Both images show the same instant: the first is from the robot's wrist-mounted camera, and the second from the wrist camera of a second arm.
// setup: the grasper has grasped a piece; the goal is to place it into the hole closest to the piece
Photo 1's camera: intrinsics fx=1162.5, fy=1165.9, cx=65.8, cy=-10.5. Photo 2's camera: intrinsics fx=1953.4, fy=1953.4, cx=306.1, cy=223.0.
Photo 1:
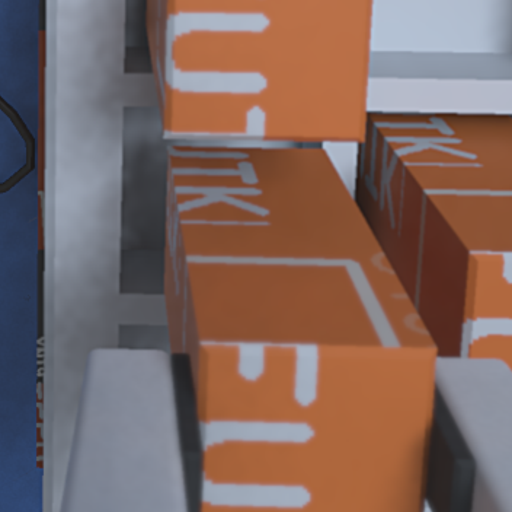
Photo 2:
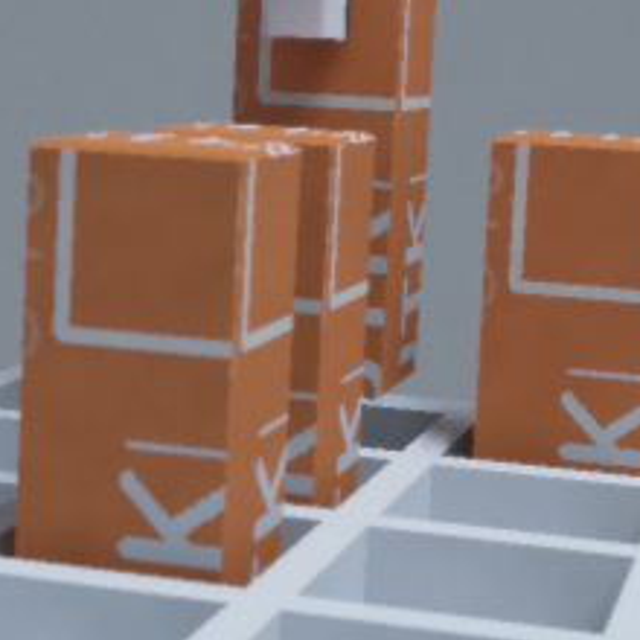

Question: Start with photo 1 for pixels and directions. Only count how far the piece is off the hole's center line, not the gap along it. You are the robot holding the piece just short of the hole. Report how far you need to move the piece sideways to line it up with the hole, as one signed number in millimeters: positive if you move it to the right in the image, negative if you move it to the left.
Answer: -3 mm
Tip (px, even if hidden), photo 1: (242, 218)
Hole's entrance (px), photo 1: (220, 203)
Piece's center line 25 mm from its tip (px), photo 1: (266, 297)
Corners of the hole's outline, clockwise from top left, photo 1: (123, 106), (325, 110), (314, 298), (119, 293)
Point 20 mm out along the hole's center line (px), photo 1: (234, 259)
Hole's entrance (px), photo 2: (322, 420)
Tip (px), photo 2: (320, 380)
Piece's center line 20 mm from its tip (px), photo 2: (327, 237)
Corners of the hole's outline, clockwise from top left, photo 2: (187, 429), (252, 393), (446, 413), (401, 452)
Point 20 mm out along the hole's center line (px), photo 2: (329, 279)
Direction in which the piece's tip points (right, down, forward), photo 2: [-0.05, 0.99, 0.09]
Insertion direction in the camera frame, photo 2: [-0.05, 0.99, 0.10]
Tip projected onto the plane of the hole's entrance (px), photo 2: (318, 424)
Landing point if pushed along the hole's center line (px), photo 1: (237, 203)
